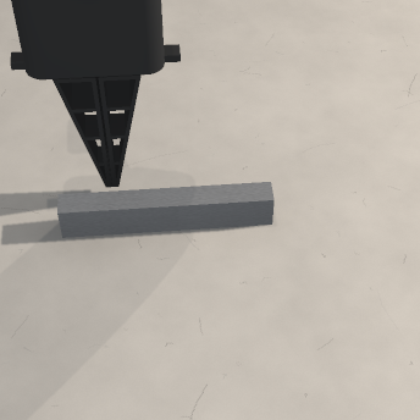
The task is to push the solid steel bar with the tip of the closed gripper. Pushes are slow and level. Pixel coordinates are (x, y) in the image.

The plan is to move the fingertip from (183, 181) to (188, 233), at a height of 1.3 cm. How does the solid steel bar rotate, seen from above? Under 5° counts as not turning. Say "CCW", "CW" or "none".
CW
